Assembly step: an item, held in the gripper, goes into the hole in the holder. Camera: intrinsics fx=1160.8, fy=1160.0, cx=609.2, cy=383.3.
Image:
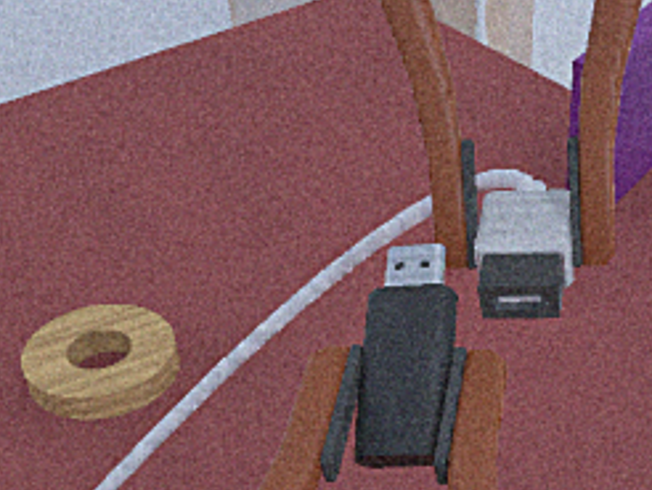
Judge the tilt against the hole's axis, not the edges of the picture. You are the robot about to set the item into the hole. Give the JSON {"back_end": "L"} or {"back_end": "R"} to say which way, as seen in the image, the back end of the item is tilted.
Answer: {"back_end": "R"}
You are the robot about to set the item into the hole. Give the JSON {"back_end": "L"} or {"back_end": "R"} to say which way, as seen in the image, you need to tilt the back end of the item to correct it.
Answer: {"back_end": "L"}
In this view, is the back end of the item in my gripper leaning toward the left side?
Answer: No
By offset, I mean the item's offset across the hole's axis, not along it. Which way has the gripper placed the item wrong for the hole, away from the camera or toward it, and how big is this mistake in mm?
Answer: Toward the camera, 17 mm.
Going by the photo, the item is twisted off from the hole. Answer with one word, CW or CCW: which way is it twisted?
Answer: CCW
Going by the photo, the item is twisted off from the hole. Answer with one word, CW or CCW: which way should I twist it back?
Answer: CW
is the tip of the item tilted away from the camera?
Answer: no
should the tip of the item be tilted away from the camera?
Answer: yes
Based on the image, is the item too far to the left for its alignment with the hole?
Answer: Yes
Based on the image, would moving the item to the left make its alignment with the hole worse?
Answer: Yes
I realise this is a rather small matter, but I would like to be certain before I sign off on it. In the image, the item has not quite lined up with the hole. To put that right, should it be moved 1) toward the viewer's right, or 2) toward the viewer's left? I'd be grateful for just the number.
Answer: 1
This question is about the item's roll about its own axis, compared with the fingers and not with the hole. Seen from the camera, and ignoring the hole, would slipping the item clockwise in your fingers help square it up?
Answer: Yes
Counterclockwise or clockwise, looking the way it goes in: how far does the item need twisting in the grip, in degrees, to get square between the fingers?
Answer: clockwise, 9 degrees
